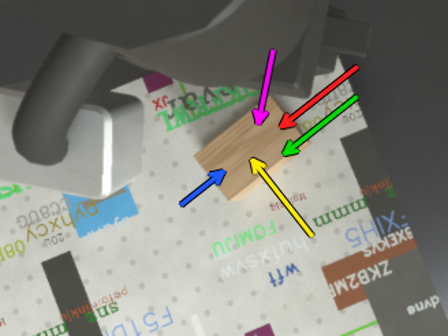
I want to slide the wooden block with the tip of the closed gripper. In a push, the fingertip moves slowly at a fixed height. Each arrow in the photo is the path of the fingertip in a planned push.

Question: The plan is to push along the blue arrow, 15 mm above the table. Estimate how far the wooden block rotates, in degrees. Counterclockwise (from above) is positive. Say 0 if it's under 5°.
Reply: 0
